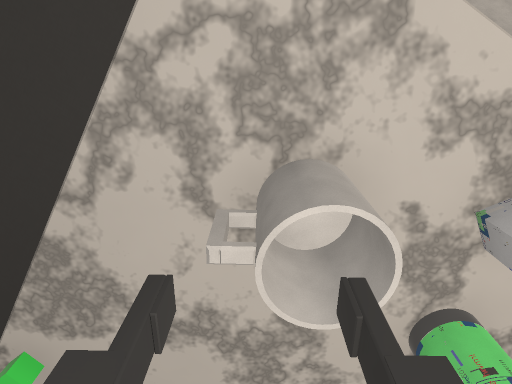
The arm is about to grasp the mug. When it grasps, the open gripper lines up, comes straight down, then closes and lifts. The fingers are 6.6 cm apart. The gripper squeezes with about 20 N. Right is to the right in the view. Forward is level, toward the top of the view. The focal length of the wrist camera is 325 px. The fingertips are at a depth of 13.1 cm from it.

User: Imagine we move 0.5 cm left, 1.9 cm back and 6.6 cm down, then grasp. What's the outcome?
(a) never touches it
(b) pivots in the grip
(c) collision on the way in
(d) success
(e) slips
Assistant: d

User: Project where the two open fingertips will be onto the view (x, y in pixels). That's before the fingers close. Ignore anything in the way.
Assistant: (195, 248) and (302, 250)

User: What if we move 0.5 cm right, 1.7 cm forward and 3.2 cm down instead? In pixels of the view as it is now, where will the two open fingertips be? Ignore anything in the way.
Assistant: (197, 220) and (335, 222)

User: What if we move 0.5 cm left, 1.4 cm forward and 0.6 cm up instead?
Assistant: (153, 272) and (330, 275)
